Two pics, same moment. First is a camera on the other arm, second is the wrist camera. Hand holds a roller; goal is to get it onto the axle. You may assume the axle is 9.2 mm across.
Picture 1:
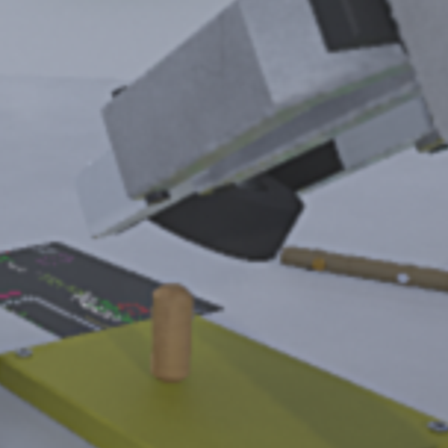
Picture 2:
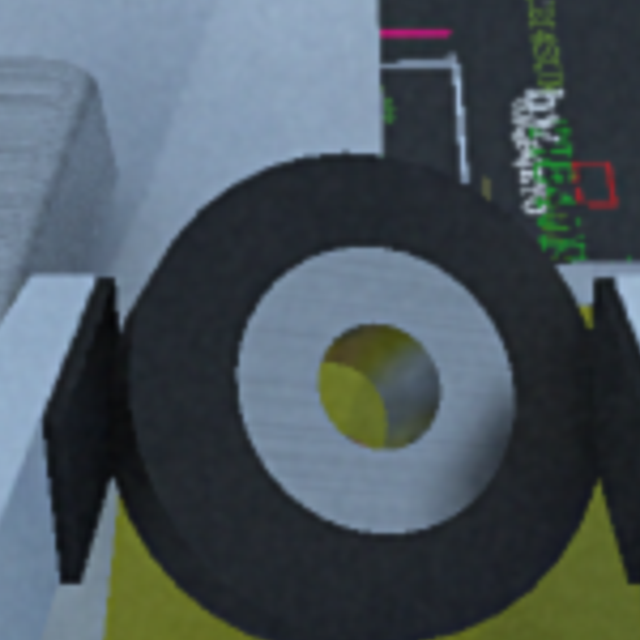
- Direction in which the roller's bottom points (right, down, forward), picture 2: [-0.32, 0.29, 0.90]
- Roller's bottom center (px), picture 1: (188, 217)
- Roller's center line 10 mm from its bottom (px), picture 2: (367, 395)
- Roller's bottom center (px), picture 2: (331, 420)
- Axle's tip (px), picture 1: (173, 286)
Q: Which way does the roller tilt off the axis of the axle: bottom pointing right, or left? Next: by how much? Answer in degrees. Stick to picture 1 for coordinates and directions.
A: 24° left
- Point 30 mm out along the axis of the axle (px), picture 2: (334, 305)
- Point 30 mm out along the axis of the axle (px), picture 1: (177, 162)
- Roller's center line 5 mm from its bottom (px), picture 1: (198, 198)
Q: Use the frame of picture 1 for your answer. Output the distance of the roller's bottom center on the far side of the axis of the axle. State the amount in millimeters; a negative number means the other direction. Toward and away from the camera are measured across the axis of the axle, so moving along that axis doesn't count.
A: -3.7
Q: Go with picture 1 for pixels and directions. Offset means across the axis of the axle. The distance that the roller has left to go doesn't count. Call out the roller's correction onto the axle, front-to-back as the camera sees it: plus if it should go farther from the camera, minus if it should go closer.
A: +3.7 mm
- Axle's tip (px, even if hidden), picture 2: (337, 465)
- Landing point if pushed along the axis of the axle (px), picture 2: (333, 505)
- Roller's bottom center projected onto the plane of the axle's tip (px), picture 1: (185, 291)
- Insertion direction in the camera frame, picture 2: [0.00, 0.56, 0.83]
